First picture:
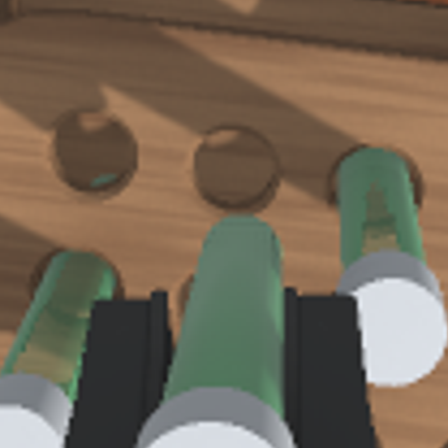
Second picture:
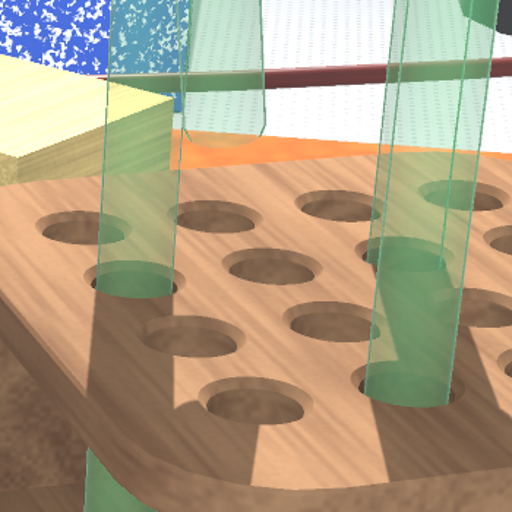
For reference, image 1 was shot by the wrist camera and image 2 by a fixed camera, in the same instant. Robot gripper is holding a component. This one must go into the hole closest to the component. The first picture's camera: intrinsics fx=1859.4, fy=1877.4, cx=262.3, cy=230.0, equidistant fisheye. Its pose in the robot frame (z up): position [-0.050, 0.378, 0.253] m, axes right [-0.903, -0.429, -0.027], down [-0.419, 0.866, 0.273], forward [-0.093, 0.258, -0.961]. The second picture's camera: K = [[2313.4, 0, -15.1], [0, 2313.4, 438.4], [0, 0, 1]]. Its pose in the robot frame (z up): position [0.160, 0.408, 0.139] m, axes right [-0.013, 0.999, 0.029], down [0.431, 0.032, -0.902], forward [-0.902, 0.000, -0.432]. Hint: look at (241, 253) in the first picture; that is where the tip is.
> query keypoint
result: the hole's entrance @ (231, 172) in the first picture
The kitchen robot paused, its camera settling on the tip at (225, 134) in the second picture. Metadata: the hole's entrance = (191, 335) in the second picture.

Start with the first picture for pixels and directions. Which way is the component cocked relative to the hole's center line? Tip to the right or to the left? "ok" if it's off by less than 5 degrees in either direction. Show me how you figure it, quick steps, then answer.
Tip at (241, 253)
50 mm back along its center line: (229, 356)
If it were straight, that would be at (217, 434)
The difference has a component of 11.7 px to the right
At about 12.66 px/mm, that's 11.7 / 12.66 = 0.9 mm
Its back end leans asin(0.9 / 50) = 1° that way, so its tip points to the left
So: ok
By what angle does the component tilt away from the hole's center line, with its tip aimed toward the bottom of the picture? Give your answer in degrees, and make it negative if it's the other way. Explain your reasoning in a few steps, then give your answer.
Tip at (241, 253)
50 mm back along its center line: (229, 356)
If it were straight, that would be at (217, 434)
The difference has a component of 75.9 px toward the top of the picture
At about 11.94 px/mm, that's 75.9 / 11.94 = 6.4 mm
Its back end leans asin(6.4 / 50) = 7° that way, so its tip points toward the bottom of the picture
So: 7
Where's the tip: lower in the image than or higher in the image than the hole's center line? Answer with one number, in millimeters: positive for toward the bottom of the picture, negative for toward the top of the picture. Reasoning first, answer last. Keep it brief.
Tip at (241, 253), hole at (231, 172)
Gap along the axis ≈ 21.0 mm
Pushed straight in, it lands at (248, 200)
Its miss has a component of 28.4 px toward the bottom of the picture
Scale that way ≈ 8.46 px/mm
Offset = 28.4 / 8.46 = 3.4 mm
So: 3.4
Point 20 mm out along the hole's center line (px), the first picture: (223, 219)
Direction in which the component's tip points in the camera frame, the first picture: [0.01, -0.15, 0.99]
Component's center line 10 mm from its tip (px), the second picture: (220, 40)
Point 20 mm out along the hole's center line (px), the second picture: (205, 153)
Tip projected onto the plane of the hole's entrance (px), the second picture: (210, 324)
